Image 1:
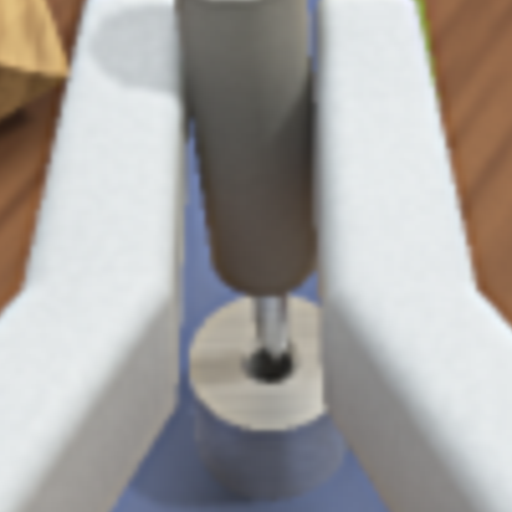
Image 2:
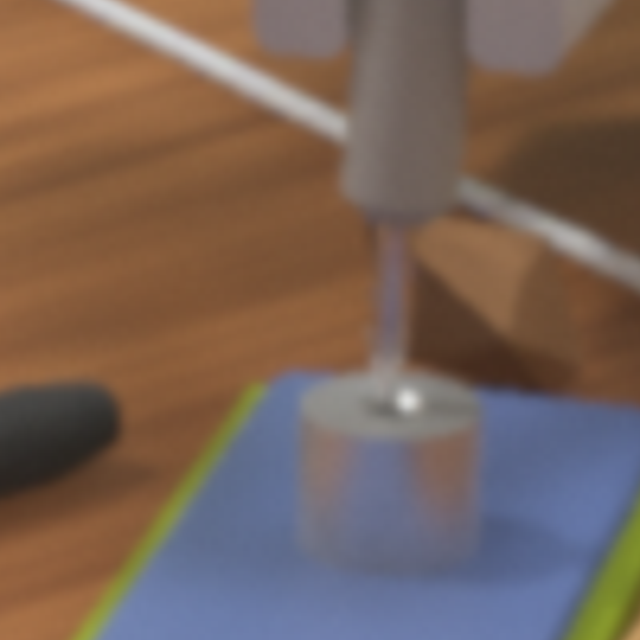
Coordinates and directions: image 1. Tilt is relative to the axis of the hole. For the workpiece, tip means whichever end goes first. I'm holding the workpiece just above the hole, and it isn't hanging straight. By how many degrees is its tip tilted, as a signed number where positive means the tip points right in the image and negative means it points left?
2.0°
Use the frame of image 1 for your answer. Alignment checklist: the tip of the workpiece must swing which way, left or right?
left
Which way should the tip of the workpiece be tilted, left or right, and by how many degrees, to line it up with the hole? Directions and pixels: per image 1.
Left, 2.0 degrees
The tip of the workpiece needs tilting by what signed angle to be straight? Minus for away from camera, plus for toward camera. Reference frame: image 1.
+3.8°
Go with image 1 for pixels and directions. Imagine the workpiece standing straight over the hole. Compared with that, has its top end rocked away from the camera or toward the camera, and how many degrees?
Toward the camera, 3.8 degrees.
